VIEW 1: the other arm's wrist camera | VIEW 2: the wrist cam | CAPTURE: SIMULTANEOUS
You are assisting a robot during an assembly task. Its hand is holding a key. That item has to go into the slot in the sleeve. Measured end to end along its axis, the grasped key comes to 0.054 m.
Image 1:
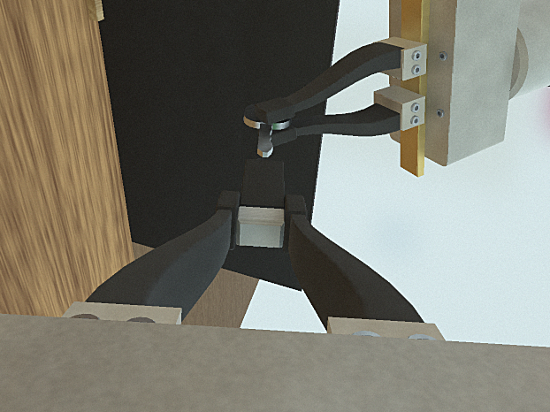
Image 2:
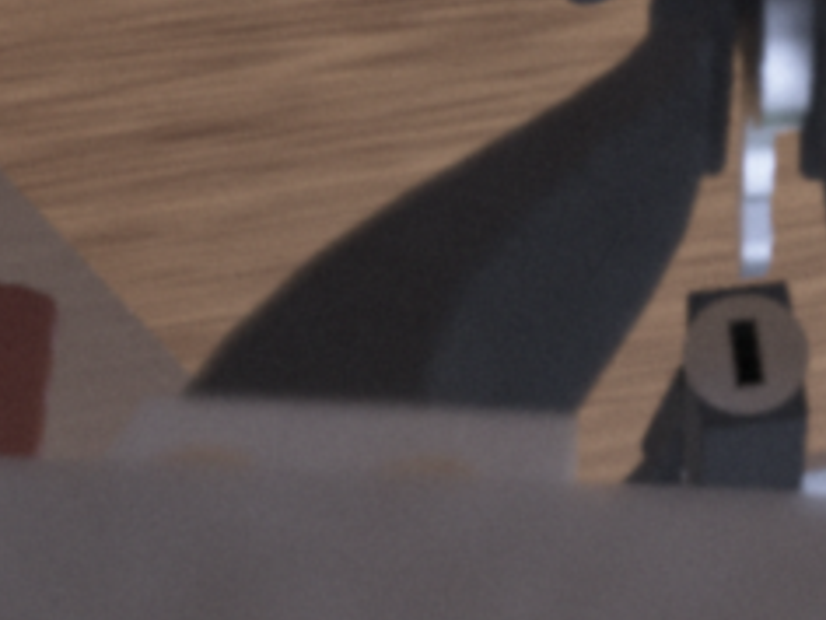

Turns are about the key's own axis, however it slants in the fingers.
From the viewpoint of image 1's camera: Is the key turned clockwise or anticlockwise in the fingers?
Clockwise
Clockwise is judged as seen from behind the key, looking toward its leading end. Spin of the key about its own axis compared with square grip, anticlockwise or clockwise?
Anticlockwise
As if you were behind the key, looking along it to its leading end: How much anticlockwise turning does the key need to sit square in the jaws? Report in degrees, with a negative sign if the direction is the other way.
-10
